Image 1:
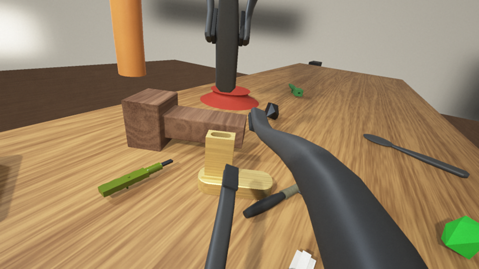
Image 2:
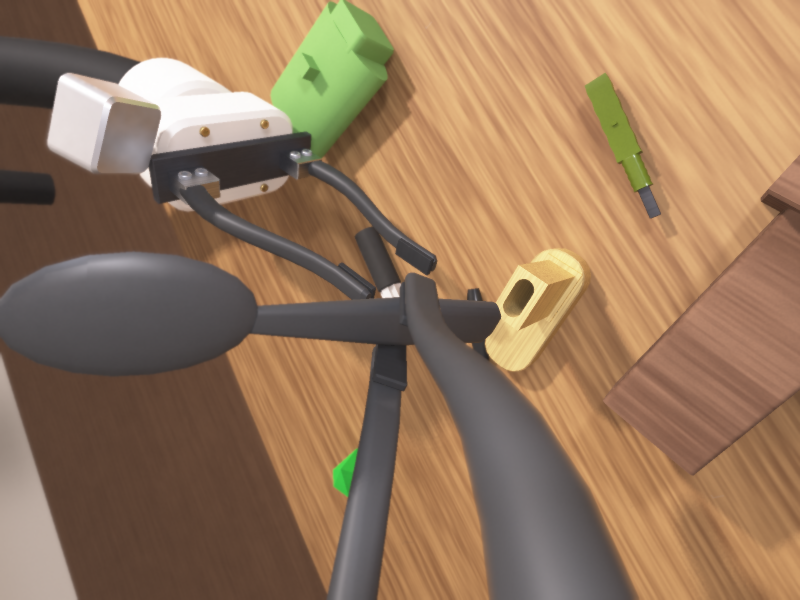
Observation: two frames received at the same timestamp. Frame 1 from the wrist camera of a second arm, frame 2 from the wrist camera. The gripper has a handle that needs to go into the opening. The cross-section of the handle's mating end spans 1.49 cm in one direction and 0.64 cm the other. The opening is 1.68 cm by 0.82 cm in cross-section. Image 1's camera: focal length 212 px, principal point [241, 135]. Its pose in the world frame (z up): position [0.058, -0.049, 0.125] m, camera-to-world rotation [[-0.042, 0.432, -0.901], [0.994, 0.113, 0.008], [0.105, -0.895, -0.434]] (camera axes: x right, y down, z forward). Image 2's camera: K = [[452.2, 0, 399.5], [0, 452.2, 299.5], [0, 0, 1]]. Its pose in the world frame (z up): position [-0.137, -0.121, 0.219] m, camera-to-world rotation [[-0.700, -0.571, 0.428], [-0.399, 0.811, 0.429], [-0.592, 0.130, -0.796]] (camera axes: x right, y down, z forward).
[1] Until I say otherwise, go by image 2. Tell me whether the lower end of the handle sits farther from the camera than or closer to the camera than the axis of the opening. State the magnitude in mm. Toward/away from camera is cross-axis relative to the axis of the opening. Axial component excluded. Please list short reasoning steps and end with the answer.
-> Image 2: leading end at [492, 322], opening at [518, 298]
Image 1: leading end at [225, 91], opening at [221, 134]
Let g be the gap along the axis, d the offset away from image 2's camera, and s the offset downward in image 2
s ≈ 5.0 mm
In image 2 it looks 10.2 mm out along the axis: 0.39 g + 0.92 d - 0.03 s = 10.2
In image 1 it looks 33.1 mm out along the axis: 0.9 g - 0.29 d + 0.33 s = 33.1
Solving: g = 33.9 mm, d = -3.1 mm
=> closer, 3.1 mm

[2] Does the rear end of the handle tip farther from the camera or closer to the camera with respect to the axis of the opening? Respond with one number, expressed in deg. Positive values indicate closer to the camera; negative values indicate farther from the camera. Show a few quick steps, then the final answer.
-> Leading end at [492, 322]
50 mm back along its center line: [369, 321]
If it were straight, that would be at [403, 357]
The difference has a component of 24.2 px farther from the camera
At about 3.09 px/mm, that's 24.2 / 3.09 = 7.8 mm
Its rear end leans asin(7.8 / 50) = 9° that way, so its leading end points closer to the camera
=> -9

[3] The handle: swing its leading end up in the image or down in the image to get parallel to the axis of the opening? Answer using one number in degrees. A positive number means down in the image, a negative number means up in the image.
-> -13
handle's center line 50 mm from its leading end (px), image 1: [228, 17]
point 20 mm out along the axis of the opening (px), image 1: [222, 111]
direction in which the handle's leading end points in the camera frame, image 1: [-0.08, 0.74, 0.67]
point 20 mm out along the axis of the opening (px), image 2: [496, 305]
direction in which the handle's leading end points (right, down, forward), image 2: [0.76, 0.04, 0.65]
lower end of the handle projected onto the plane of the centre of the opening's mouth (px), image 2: [530, 307]
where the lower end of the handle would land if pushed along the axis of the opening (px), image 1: [222, 131]

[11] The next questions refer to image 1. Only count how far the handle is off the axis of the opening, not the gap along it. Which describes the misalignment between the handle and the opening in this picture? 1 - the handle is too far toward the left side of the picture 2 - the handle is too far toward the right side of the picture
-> 2

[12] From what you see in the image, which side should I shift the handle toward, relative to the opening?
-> The left
